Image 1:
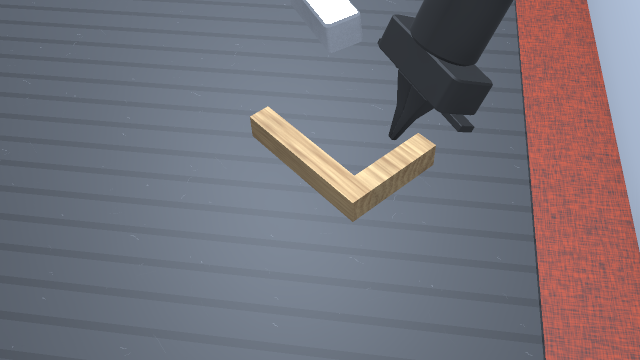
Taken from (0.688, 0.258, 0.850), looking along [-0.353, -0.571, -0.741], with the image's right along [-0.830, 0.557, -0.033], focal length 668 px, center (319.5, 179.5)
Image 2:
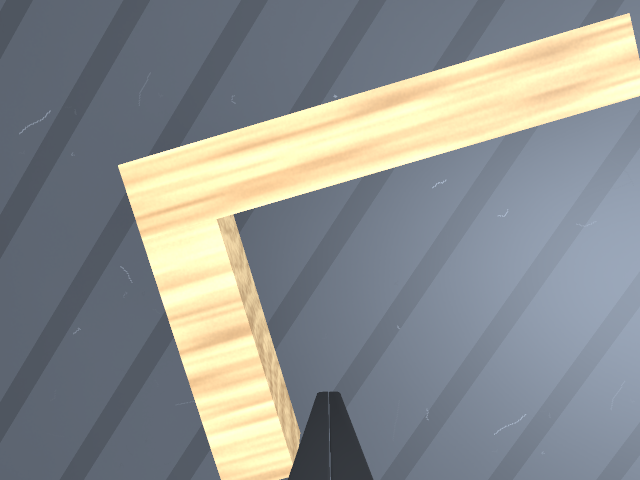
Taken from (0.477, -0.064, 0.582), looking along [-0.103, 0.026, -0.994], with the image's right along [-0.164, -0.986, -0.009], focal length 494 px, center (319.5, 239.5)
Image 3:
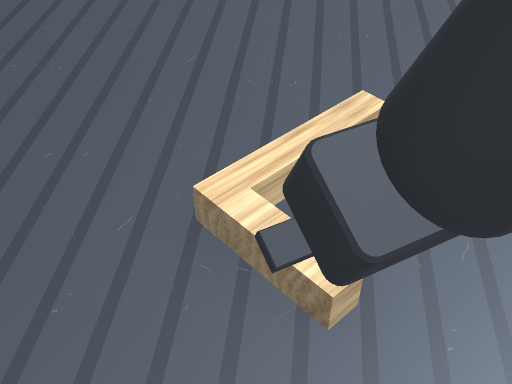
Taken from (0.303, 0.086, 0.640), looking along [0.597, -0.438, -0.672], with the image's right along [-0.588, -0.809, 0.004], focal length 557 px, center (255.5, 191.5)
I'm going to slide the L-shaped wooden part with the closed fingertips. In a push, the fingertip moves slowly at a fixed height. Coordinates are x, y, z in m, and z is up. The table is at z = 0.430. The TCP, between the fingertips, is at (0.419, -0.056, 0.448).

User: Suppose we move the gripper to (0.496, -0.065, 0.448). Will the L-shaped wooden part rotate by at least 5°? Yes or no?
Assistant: No

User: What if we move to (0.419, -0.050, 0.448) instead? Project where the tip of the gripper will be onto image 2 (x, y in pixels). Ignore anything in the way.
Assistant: (309, 399)

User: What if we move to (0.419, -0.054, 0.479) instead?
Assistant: (320, 457)
